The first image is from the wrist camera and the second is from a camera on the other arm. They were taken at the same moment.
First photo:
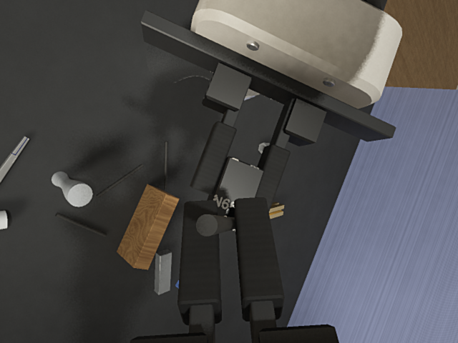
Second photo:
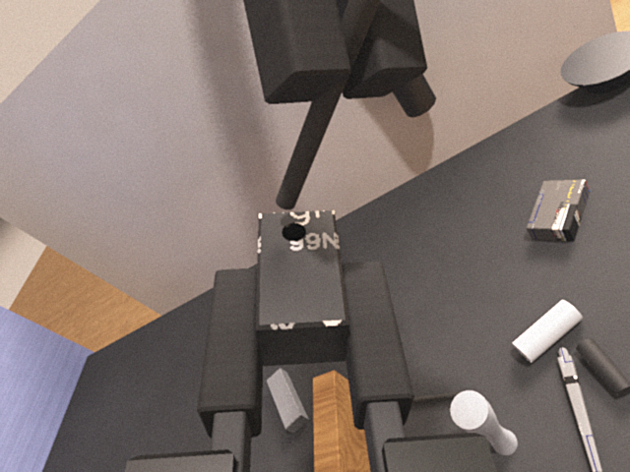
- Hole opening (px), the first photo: x=232, y=213
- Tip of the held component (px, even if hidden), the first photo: x=235, y=223
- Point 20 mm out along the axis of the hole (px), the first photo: x=246, y=214
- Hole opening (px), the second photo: x=294, y=231
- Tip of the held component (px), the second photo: x=285, y=202
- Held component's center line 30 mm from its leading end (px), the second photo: x=338, y=66
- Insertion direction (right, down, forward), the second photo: [0.01, 0.64, 0.77]
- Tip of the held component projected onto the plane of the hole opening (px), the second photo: x=286, y=220
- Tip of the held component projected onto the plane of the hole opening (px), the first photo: x=232, y=222
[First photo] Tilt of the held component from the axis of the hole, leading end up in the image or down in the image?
Down
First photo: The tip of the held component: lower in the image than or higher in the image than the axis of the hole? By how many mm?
Lower, 4 mm
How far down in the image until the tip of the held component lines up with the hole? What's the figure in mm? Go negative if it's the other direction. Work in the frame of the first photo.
-4
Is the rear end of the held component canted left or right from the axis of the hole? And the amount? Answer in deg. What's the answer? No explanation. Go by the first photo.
Left, 20°
